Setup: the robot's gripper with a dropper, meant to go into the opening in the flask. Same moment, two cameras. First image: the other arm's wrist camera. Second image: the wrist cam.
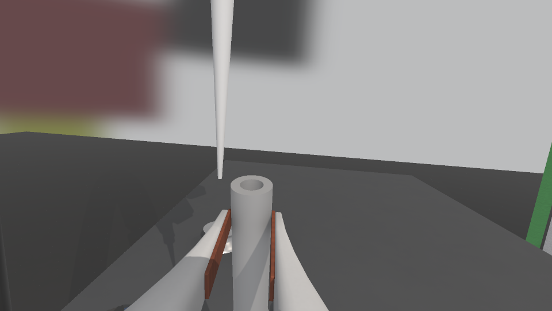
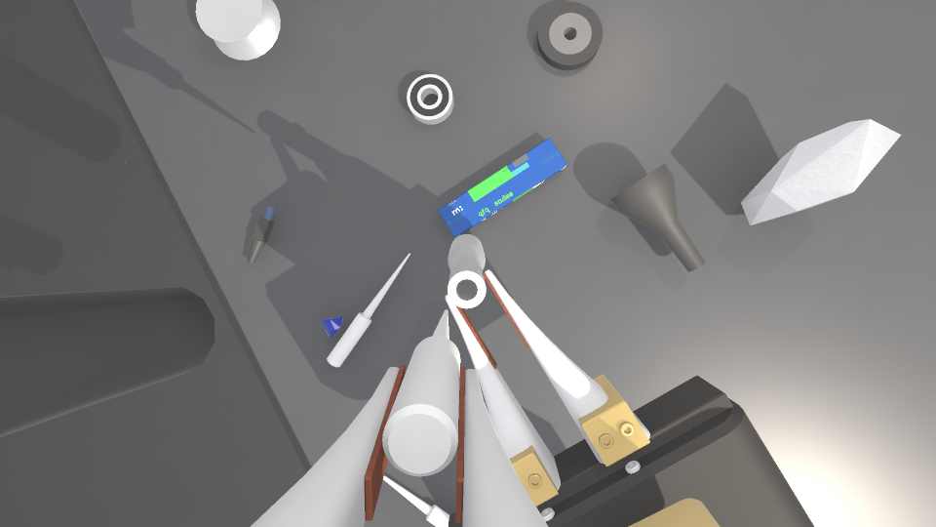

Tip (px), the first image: (219, 178)
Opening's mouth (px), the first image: (251, 184)
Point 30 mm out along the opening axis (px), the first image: (252, 89)
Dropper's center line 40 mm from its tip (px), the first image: (221, 37)
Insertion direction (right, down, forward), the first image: [-0.04, 0.93, 0.38]
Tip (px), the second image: (446, 311)
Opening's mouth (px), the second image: (466, 289)
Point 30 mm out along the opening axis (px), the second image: (466, 313)
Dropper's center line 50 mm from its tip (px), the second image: (437, 353)
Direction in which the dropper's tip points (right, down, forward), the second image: [-0.01, -0.10, 1.00]
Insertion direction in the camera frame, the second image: [0.00, -0.16, 0.99]
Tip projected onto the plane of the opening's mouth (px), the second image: (446, 309)
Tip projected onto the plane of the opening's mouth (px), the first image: (220, 186)
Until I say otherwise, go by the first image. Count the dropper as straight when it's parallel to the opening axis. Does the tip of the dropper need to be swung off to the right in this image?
Yes.
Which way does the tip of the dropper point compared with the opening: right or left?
Left
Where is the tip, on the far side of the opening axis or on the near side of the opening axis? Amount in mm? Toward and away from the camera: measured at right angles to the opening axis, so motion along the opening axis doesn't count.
Near side, 1 mm
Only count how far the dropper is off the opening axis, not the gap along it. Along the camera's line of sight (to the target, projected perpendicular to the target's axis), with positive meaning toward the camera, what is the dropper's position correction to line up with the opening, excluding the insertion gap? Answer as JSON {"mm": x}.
{"mm": -1}
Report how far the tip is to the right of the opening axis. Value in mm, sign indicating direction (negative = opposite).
-10
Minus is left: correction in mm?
10 mm
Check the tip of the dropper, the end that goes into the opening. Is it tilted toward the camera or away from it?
Toward the camera
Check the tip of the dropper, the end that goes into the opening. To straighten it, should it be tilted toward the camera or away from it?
Away from it
